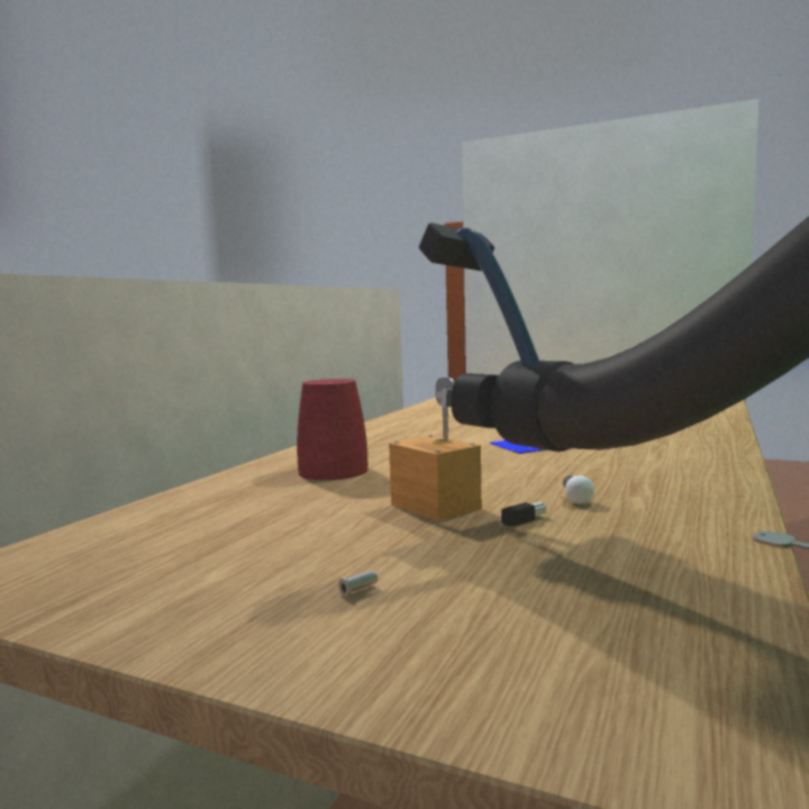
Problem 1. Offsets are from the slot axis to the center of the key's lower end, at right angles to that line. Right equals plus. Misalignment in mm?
4 mm
